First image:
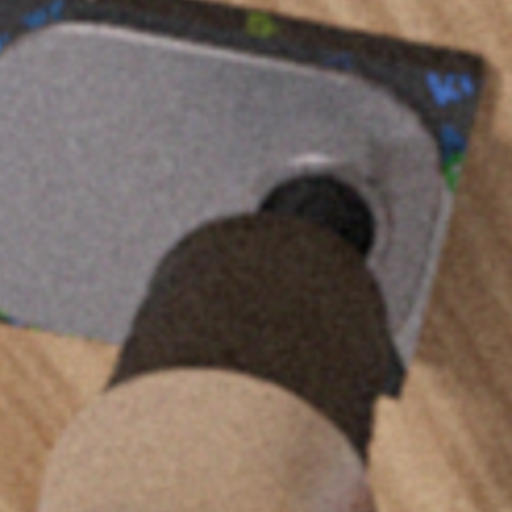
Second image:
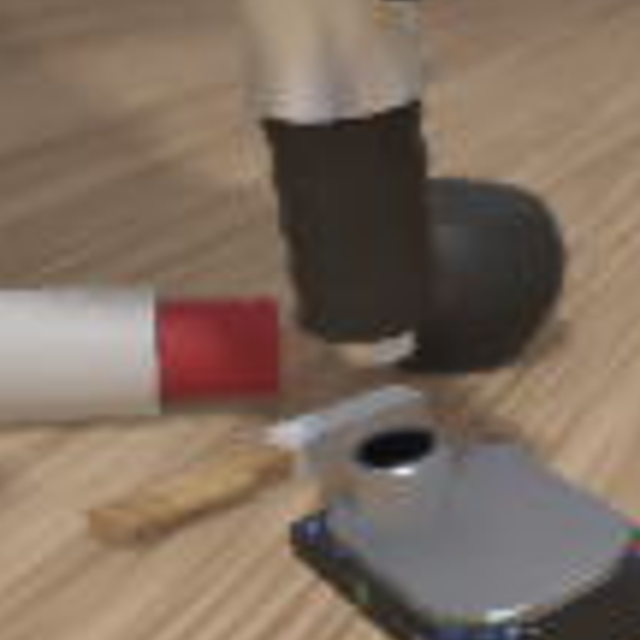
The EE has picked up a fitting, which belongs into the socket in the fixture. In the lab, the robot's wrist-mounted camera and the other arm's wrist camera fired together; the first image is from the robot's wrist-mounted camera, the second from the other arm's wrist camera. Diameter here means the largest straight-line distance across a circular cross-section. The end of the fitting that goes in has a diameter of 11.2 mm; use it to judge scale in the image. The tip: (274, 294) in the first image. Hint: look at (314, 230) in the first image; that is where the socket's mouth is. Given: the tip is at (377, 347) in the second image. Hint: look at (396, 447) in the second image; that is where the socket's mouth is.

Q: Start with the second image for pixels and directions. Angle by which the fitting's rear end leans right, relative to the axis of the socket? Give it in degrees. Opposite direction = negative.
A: 3.3

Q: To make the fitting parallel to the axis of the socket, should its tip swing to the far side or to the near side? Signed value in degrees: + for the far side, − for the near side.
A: -4.7

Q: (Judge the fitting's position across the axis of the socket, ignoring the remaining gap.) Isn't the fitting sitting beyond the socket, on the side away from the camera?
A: No

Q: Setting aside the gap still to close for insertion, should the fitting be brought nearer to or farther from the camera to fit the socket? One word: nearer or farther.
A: farther
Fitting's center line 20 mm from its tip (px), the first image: (244, 398)
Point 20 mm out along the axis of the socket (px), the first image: (312, 320)
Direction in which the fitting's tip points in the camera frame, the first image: [0.15, -0.42, 0.90]
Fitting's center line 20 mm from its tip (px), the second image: (358, 219)
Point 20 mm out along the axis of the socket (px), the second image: (370, 329)
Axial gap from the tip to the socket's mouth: 18.7 mm
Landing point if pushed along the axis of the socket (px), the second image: (402, 459)
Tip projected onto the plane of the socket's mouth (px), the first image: (279, 212)
